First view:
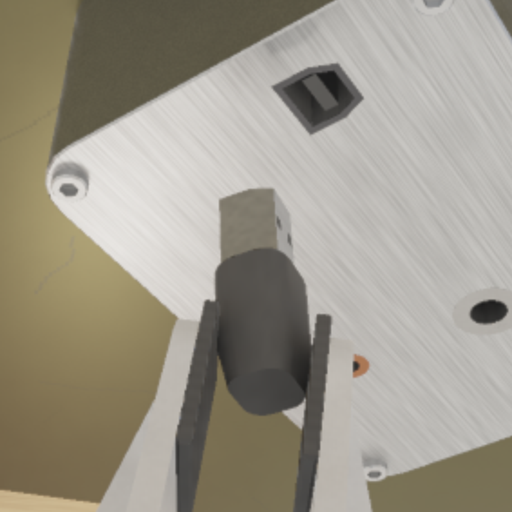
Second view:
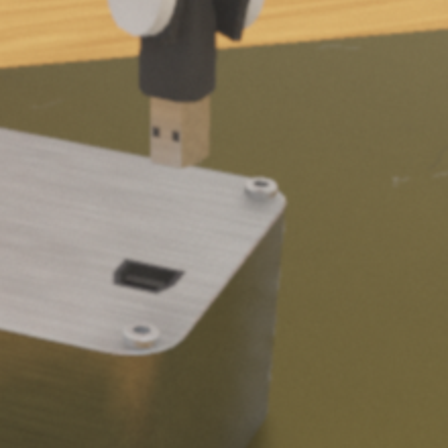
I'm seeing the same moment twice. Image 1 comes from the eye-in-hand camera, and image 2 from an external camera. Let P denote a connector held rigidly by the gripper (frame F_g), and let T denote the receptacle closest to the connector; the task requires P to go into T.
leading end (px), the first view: (256, 207)
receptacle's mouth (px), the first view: (320, 96)
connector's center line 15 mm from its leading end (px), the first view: (261, 296)
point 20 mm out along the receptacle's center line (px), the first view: (328, 195)
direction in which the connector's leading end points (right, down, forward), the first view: [-0.04, -0.75, 0.67]
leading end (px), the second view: (176, 159)
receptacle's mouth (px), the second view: (145, 277)
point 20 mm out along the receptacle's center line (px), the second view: (152, 164)
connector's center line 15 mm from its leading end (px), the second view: (177, 73)
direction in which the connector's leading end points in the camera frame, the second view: [0.00, 0.92, 0.40]
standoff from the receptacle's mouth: 17 mm
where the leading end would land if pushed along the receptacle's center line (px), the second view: (169, 252)
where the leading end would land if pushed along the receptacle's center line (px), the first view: (255, 126)
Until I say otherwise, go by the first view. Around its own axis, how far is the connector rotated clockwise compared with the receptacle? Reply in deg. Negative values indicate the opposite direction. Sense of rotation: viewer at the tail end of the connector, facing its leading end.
9
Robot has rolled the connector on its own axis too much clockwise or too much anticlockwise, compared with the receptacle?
clockwise
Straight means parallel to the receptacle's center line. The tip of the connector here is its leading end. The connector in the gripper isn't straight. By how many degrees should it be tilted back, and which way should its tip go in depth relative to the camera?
2°, tip away from the camera
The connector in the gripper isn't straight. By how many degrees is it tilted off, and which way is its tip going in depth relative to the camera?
2°, tip toward the camera
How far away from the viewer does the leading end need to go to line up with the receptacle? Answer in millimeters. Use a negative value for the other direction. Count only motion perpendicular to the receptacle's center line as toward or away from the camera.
-5
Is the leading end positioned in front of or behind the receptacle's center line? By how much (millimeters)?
5 mm behind
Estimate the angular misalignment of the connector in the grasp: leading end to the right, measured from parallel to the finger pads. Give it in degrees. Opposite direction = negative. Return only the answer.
-9
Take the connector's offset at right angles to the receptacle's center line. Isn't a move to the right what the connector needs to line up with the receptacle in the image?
Yes
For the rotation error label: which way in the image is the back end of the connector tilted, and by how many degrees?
Right, 2°
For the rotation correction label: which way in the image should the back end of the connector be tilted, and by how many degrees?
Left, 2°
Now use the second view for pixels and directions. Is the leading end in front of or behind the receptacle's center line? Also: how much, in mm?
10 mm behind
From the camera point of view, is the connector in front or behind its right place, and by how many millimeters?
Behind, 10 mm
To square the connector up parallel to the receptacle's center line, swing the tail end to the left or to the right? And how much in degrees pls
3 deg right
